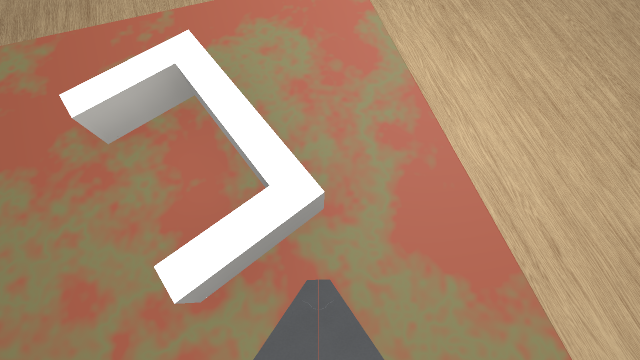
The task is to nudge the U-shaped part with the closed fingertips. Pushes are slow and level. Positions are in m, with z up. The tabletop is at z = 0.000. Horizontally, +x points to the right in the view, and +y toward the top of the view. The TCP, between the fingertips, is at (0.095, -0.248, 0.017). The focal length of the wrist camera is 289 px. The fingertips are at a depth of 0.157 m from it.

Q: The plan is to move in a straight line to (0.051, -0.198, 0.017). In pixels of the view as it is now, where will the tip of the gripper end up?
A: (247, 201)

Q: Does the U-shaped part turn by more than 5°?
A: No
